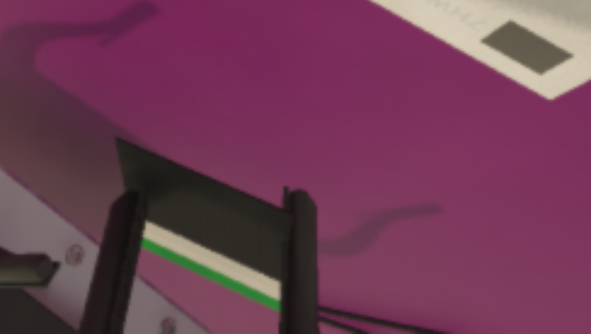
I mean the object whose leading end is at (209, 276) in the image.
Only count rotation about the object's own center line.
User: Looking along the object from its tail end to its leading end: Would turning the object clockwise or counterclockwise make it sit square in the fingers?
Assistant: Counterclockwise

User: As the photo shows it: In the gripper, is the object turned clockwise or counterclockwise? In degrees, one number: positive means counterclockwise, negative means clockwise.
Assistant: -22

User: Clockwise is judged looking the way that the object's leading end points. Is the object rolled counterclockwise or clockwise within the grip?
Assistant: Clockwise

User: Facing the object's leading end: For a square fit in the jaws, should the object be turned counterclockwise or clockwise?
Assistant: Clockwise
